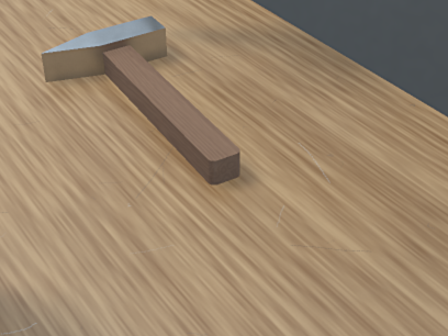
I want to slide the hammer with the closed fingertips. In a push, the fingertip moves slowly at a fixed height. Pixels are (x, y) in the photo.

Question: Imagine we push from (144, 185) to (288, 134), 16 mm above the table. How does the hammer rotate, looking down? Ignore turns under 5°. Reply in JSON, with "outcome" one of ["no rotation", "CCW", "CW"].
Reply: {"outcome": "CCW"}
